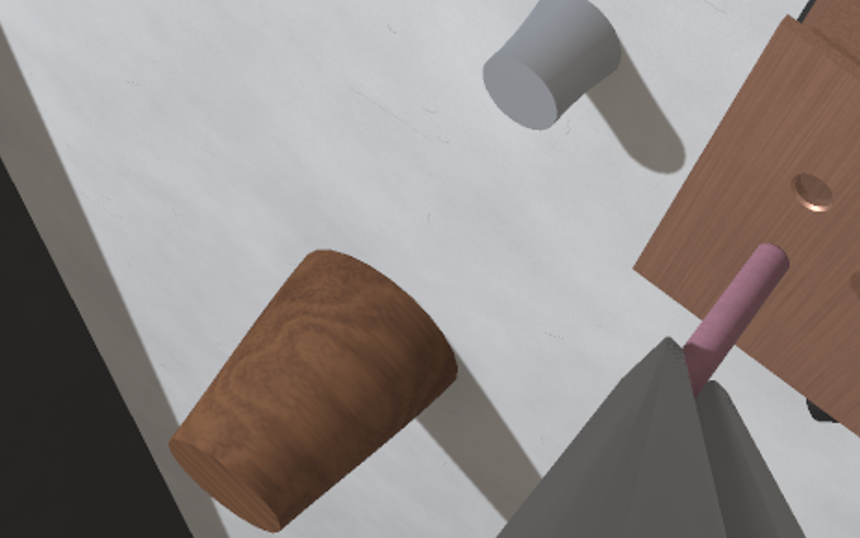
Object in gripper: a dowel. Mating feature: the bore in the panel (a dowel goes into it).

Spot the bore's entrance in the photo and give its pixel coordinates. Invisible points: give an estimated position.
[812, 192]
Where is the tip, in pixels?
[775, 255]
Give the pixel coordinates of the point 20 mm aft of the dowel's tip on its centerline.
[702, 354]
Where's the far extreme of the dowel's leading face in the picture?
[770, 262]
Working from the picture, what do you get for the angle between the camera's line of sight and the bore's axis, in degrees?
51 degrees
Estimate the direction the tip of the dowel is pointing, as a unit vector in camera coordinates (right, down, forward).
[0.51, -0.66, 0.55]
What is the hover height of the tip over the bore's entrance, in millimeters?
11.0 mm
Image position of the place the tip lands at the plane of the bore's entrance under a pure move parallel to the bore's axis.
[810, 205]
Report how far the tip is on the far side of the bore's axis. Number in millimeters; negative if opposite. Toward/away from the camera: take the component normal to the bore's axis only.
2.4
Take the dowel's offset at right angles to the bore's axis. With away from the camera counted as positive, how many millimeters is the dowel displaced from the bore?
2.4 mm
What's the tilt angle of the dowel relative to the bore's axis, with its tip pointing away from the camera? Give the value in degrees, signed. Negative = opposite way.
0
